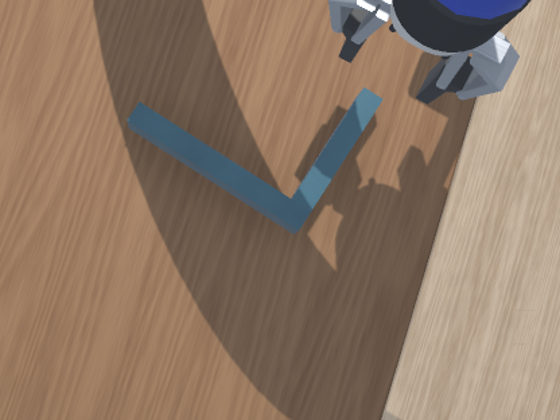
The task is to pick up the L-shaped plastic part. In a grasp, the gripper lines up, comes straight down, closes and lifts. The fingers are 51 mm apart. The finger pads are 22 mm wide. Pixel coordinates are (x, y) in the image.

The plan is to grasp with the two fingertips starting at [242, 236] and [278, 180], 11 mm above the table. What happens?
It's held firmly, and lifts cleanly.
